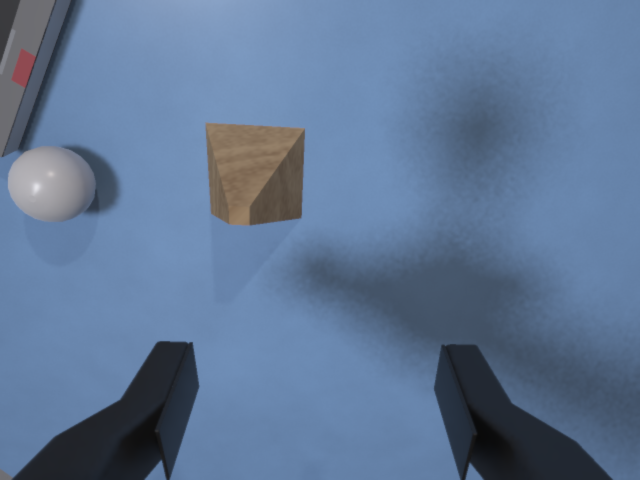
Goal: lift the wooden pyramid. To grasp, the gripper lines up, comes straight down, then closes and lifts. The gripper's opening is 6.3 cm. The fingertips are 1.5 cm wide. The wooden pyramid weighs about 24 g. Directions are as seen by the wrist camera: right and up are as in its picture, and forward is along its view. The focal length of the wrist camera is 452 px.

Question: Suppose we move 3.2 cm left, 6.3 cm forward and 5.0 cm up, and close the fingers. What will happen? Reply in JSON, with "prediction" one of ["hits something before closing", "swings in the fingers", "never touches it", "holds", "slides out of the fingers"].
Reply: {"prediction": "holds"}

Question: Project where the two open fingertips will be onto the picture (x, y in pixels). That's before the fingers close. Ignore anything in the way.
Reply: [159, 196] and [317, 197]

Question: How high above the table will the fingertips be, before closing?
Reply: 3.6 cm

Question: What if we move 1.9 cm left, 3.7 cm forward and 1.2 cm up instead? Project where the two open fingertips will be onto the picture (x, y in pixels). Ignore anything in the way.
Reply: [171, 300] and [354, 302]

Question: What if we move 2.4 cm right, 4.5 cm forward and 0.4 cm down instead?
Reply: [298, 341] and [472, 343]
